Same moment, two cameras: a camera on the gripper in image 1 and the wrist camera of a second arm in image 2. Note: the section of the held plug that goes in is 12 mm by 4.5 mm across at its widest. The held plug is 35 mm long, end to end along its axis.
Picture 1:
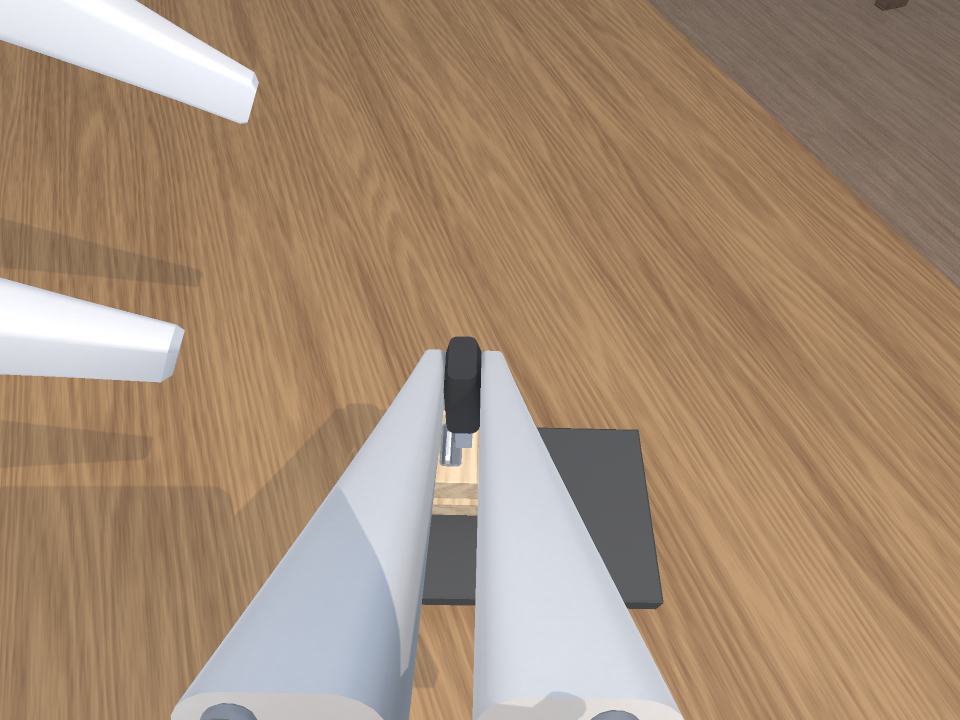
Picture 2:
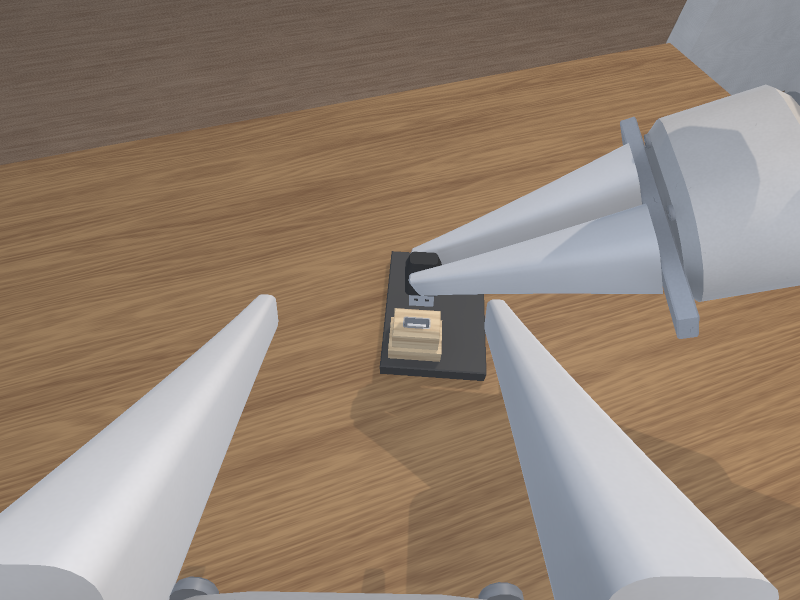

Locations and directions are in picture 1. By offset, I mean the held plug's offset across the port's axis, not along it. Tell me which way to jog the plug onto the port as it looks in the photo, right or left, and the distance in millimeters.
Left, 4.0 millimeters

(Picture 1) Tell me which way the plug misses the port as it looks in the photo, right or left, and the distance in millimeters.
Right, 4.0 millimeters

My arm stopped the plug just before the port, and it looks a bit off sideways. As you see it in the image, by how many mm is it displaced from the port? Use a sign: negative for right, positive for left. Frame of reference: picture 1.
-4.0 mm

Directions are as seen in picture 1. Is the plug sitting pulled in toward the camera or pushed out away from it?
Pulled in toward the camera, 1.7 mm.

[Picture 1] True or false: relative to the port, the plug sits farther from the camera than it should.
False
